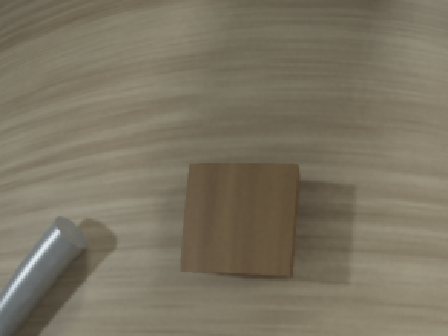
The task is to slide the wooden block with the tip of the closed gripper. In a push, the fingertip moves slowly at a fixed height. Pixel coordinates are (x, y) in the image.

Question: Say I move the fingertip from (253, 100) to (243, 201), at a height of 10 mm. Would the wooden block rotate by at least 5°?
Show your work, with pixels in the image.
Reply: In the image, it goes mostly down.
The center of mass is at (242, 220).
The push's line passes through the center of mass.
Pushing down, through the center of mass, slides it with almost no turn.
Answer: No
